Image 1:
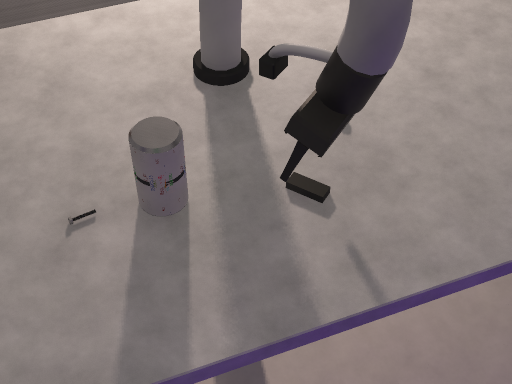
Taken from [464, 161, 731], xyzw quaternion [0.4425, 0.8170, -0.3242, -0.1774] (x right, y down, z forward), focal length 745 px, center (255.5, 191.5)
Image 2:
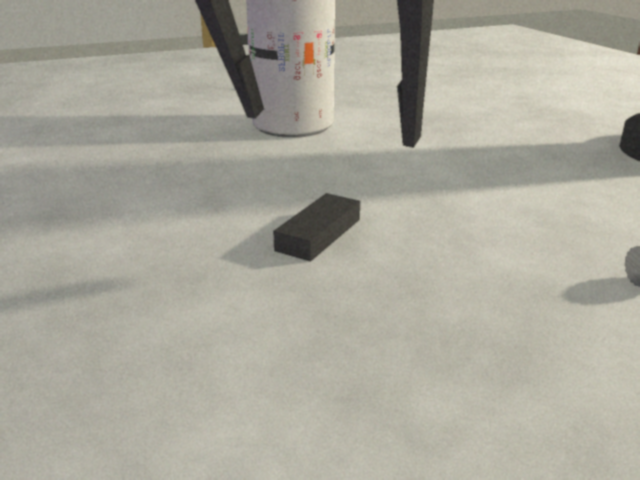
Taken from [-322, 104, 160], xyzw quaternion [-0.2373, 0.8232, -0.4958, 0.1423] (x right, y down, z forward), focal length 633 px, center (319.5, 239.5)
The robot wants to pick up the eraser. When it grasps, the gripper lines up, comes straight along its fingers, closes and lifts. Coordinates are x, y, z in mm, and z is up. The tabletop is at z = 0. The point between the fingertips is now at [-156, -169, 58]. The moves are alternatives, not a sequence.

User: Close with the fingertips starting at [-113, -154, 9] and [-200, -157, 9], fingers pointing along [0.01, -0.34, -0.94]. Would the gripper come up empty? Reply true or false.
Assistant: false

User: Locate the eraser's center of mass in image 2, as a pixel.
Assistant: [318, 225]

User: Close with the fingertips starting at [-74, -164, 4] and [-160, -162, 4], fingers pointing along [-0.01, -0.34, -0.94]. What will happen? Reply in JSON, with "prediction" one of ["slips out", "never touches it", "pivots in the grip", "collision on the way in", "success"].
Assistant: {"prediction": "collision on the way in"}

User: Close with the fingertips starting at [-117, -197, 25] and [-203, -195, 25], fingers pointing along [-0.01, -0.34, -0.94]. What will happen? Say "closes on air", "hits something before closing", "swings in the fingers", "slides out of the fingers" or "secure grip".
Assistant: closes on air

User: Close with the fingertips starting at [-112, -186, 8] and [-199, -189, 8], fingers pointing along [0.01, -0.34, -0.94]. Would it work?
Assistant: Yes

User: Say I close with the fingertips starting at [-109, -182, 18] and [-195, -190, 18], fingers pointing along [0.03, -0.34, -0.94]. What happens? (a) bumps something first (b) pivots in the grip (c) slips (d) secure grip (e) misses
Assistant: e

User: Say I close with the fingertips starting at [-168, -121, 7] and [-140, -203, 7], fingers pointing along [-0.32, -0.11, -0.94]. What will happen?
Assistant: It's held firmly, and lifts cleanly.

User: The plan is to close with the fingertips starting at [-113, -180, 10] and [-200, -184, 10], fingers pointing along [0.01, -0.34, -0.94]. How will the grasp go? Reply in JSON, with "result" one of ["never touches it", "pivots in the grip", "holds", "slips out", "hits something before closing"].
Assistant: {"result": "holds"}

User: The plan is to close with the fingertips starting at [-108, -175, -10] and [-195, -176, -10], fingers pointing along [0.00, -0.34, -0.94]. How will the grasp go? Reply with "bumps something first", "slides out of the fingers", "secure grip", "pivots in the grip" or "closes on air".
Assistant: bumps something first
